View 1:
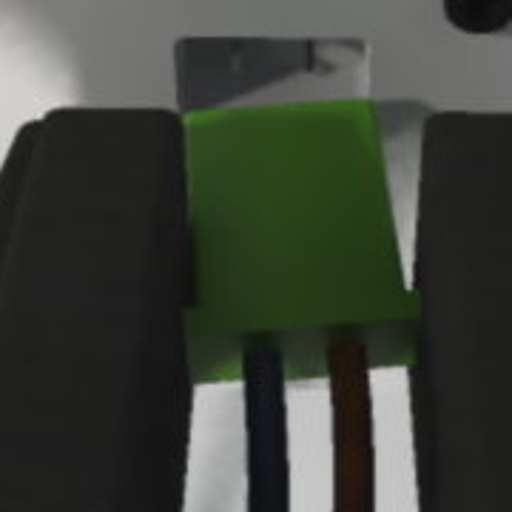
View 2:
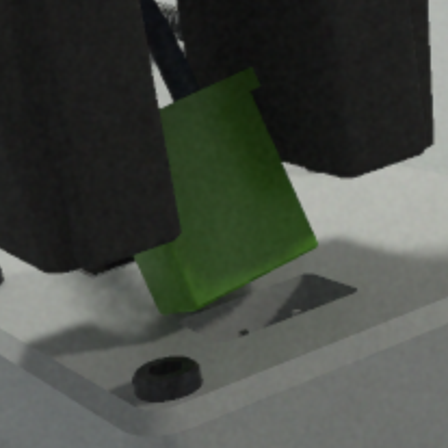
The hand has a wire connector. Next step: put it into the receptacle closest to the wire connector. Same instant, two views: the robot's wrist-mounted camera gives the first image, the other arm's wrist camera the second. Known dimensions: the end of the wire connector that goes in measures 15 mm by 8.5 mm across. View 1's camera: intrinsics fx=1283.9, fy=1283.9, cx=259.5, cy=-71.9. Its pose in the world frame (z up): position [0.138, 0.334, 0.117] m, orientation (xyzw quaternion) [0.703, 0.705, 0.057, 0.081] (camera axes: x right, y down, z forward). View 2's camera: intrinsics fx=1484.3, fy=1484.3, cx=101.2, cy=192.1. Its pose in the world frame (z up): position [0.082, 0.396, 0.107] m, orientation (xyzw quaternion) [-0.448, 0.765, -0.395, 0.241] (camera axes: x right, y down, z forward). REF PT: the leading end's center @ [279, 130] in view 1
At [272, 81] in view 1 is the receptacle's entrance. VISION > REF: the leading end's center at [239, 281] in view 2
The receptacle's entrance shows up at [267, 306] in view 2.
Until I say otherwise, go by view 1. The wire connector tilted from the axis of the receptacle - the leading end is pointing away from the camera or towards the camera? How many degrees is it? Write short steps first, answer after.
Leading end at [279, 130]
10 mm back along its center line: [292, 245]
If it were straight, that would be at [276, 224]
The difference has a component of 25.5 px away from the camera
At about 9.33 px/mm, that's 25.5 / 9.33 = 2.7 mm
Its back end leans asin(2.7 / 10) = 16° that way, so its leading end points towards the camera
=> towards, 16°
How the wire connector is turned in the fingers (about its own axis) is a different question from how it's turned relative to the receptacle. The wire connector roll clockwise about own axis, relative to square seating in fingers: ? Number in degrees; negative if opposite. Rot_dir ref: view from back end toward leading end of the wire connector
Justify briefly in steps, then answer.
Across its leading end, its midline runs from [185, 138] to [371, 123]
Square in the fingers, that would run from [185, 138] to [371, 122]
So it's rolled about 1° clockwise
=> 1
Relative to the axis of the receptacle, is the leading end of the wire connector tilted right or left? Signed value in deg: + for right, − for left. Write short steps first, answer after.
Leading end at [279, 130]
10 mm back along its center line: [292, 245]
If it were straight, that would be at [276, 224]
The difference has a component of 16.6 px right
At about 13.44 px/mm, that's 16.6 / 13.44 = 1.2 mm
Its back end leans asin(1.2 / 10) = 7° that way, so its leading end points left
=> -7
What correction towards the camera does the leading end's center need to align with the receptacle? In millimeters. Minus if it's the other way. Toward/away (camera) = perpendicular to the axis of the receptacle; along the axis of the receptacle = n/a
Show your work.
View 1: leading end at [279, 130], receptacle at [272, 81]
View 2: leading end at [239, 281], receptacle at [267, 306]
Let g be the gap along the axis, d the offset away from view 1's camera, and s the offset to the right in view 1
s ≈ 0.7 mm
In view 1 it looks 3.9 mm out along the axis: 0.65 g + 0.76 d = 3.9
In view 2 it looks 2.8 mm out along the axis: 0.94 g + 0.3 d - 0.16 s = 2.8
Solving: g = 2.0 mm, d = 3.4 mm
=> 3.4
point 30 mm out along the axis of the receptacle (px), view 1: [260, 407]
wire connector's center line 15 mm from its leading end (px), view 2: [175, 138]
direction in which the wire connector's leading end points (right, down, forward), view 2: [0.41, 0.91, 0.03]
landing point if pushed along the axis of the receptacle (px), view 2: [243, 300]
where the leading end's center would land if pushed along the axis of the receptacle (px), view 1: [279, 113]
